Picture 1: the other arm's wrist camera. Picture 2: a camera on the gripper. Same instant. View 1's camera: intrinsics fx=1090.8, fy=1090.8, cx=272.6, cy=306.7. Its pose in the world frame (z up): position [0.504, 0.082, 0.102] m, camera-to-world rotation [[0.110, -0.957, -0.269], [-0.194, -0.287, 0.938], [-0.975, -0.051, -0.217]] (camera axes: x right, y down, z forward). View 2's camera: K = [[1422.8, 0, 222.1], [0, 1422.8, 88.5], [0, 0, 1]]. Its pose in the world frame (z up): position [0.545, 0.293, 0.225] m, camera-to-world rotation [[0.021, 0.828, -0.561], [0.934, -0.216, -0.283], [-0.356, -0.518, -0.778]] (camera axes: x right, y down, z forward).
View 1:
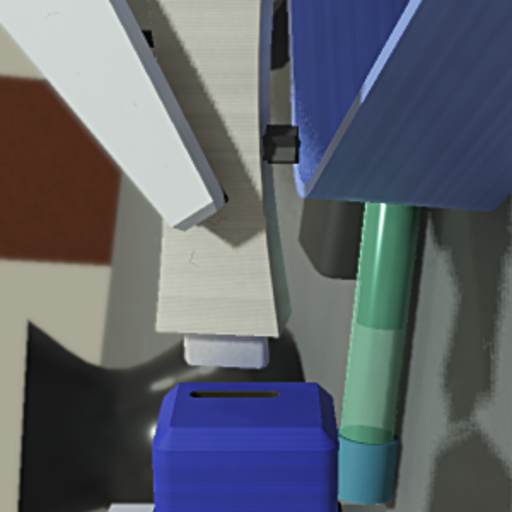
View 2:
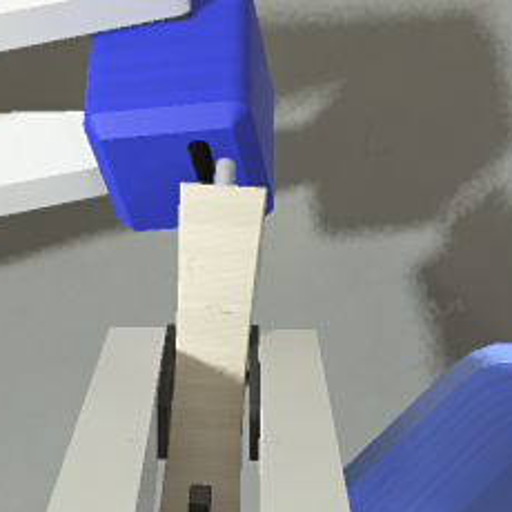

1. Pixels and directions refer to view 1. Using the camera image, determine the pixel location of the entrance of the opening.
x=234, y=393
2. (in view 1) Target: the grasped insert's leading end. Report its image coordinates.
x=227, y=363
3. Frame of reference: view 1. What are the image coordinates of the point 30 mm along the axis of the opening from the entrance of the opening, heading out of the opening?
x=232, y=198
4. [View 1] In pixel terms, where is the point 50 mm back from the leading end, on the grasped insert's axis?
x=212, y=26
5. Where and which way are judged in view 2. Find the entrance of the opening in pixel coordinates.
x=205, y=171
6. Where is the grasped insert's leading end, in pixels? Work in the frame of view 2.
x=224, y=187
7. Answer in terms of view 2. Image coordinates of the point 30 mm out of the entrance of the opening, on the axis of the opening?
x=199, y=370
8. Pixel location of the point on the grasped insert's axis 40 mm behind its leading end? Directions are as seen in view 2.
x=204, y=468
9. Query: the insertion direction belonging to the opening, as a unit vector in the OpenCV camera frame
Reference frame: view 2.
[0.02, -0.76, 0.64]
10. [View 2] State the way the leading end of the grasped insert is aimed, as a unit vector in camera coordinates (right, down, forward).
[0.06, -0.75, 0.66]
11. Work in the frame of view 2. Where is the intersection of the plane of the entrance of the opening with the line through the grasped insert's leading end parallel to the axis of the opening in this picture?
x=225, y=164
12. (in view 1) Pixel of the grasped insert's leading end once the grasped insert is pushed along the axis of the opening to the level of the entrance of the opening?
x=227, y=387
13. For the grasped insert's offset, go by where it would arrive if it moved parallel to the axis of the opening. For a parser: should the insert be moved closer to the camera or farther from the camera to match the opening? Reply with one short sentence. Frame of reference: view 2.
It should be moved farther from the camera.
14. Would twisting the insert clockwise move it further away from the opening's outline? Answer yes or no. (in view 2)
Yes
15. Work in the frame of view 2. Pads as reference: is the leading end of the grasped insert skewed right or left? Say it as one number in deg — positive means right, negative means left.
2
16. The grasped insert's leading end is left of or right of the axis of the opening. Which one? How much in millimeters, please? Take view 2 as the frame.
Right, 3 mm
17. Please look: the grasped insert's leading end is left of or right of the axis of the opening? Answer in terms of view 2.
Right
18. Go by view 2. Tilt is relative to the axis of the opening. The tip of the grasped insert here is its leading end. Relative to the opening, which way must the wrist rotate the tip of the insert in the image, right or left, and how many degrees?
Left, 2 degrees
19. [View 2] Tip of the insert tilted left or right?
Right
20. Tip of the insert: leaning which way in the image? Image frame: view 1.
Right
